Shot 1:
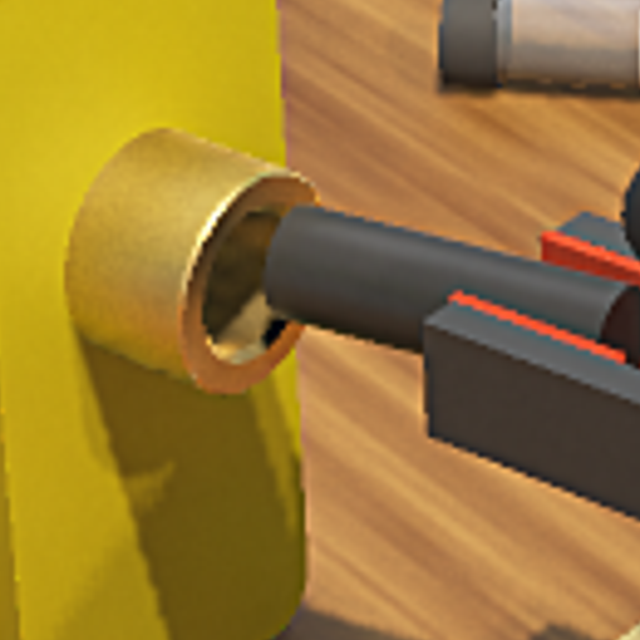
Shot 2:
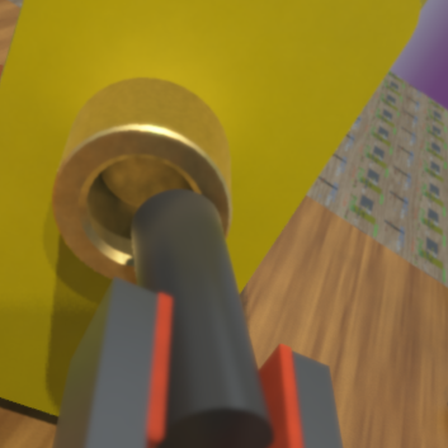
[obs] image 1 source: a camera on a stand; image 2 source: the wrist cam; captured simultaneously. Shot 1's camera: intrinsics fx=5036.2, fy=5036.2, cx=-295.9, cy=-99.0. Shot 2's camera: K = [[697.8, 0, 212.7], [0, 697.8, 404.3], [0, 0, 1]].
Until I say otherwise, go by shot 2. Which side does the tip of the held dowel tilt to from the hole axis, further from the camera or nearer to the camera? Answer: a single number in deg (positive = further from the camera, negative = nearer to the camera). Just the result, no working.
-3
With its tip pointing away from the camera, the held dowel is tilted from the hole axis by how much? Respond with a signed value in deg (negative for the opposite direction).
-3
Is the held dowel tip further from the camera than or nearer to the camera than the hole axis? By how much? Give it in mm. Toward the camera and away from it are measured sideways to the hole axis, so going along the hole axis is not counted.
Further, 0.9 mm
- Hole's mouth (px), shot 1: (256, 283)
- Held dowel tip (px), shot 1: (293, 260)
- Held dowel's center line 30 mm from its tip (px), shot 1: (542, 325)
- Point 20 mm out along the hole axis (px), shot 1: (403, 340)
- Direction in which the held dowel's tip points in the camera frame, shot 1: [-0.81, -0.19, 0.55]
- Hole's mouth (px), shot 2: (142, 214)
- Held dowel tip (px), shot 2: (176, 229)
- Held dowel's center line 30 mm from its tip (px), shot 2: (204, 383)
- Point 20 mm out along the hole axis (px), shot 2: (130, 300)
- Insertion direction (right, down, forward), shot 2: [0.00, -0.72, 0.70]
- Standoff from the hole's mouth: 1.2 mm
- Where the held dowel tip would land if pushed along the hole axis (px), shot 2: (176, 224)
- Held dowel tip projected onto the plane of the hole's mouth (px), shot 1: (284, 257)
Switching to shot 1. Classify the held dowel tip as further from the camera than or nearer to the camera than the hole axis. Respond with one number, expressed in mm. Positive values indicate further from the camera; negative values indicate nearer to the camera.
+3.5
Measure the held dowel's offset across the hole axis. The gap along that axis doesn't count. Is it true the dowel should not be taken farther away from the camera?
Yes
